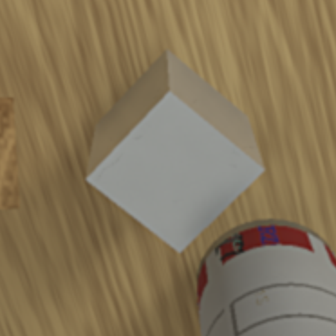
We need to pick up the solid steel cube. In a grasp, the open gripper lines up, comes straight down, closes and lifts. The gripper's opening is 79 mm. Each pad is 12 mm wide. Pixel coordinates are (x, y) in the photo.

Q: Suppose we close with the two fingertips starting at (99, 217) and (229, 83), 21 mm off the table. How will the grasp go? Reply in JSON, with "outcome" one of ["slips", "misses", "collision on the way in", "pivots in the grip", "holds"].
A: {"outcome": "holds"}
